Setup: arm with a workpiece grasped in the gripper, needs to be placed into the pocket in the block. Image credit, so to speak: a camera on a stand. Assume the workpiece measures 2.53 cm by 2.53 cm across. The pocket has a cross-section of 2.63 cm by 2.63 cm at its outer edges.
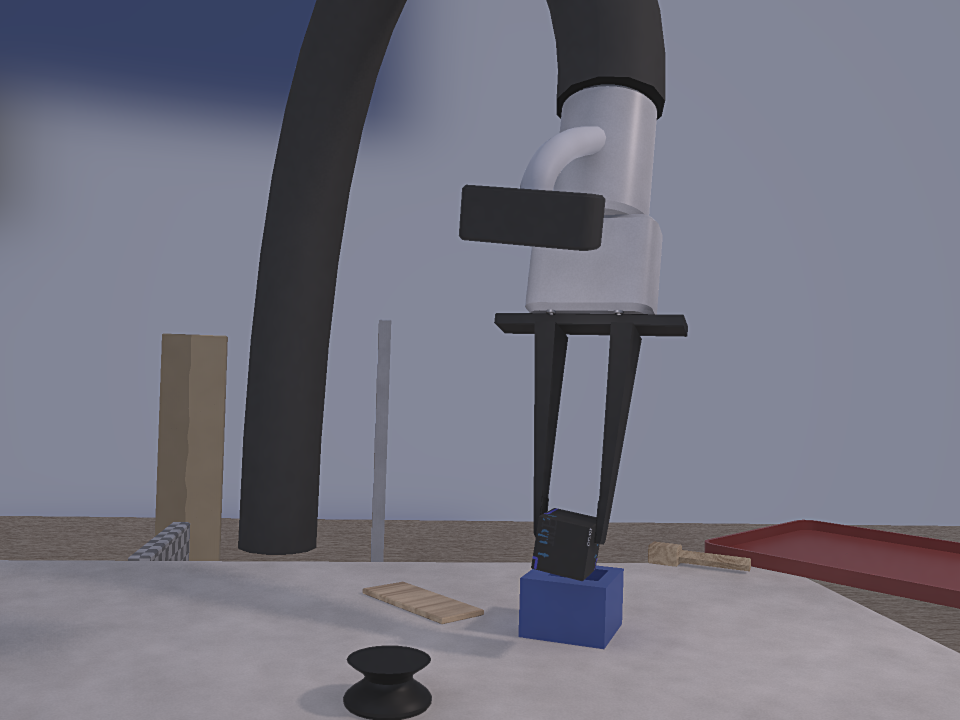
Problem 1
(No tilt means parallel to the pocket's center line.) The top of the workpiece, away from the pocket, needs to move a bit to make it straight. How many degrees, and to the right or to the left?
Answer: 7° to the left
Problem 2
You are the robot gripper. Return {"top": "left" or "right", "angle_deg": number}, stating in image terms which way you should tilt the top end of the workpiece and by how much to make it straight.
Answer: {"top": "left", "angle_deg": 7}
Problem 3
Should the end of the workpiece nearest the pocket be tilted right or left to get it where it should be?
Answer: right
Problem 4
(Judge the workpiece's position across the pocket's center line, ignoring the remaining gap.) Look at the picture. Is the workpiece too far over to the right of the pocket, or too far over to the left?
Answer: left
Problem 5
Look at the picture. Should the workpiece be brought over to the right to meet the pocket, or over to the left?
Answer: right
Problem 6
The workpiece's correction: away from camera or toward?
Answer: Away from the camera.
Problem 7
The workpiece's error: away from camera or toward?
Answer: Toward the camera.
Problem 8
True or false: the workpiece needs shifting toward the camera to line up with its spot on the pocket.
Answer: False
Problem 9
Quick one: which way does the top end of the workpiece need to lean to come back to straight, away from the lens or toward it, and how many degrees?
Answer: Away from the lens, 2°
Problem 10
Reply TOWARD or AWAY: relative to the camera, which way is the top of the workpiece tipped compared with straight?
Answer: TOWARD
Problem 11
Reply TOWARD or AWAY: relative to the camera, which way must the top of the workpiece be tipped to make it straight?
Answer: AWAY
